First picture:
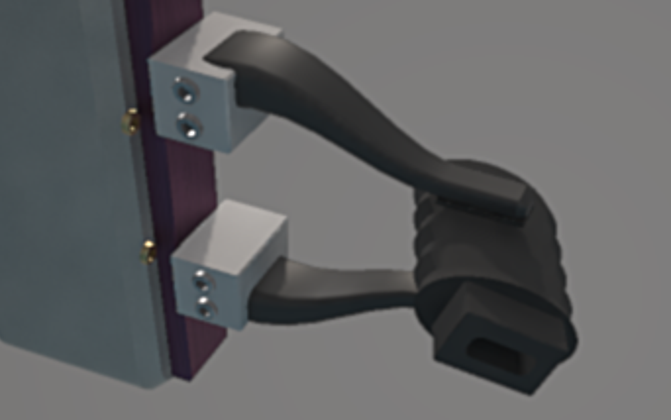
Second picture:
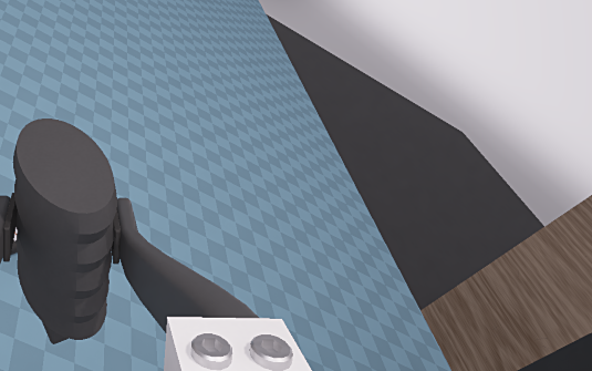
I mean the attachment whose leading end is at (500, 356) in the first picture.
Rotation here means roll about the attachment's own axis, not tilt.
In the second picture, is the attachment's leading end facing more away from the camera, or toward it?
away
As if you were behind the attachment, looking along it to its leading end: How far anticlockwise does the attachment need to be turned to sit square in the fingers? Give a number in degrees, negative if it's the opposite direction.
-24
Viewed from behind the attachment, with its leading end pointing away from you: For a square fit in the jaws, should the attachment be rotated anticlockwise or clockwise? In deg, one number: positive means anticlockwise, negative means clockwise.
-24
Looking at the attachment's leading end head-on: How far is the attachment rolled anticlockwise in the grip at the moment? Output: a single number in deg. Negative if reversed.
-24
